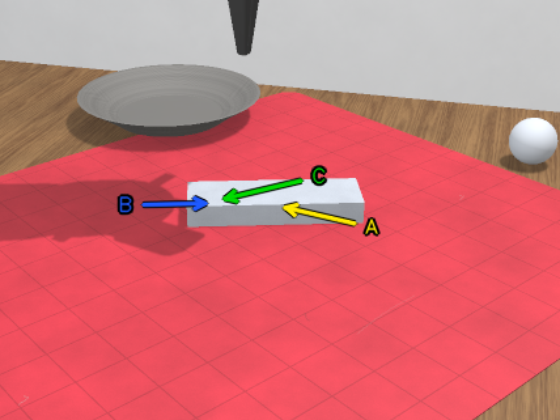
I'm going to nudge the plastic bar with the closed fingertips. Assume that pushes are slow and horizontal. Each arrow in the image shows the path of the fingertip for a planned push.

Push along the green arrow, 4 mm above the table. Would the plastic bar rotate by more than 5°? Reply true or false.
true
